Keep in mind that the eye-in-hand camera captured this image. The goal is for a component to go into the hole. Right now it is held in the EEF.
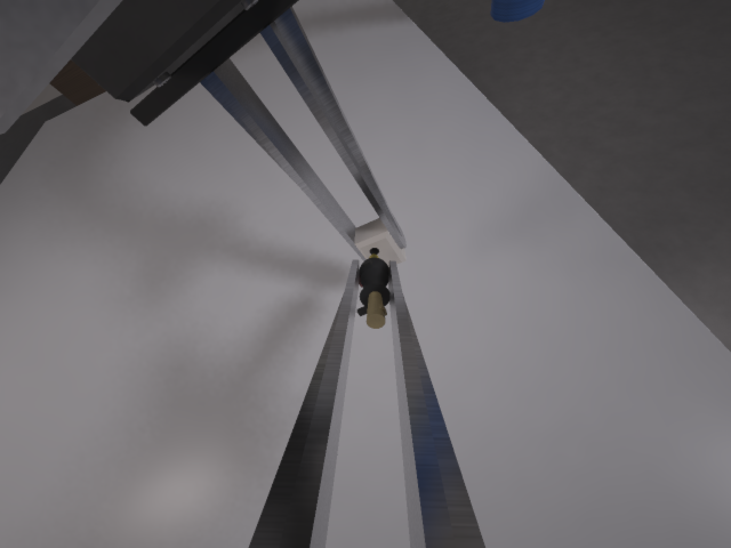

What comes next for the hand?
Tilt the component's rear end 18° further from the camera, pivoting on its tip. Shift the component 1 mm nearer to the camera. Then slide it straight in.
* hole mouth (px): x=374, y=251
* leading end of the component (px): x=373, y=258
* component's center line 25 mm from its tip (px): x=374, y=283
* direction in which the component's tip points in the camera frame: [-0.01, -0.50, 0.86]
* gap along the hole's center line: 4 mm
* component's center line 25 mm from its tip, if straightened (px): x=375, y=295
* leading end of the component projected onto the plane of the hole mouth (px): x=373, y=253
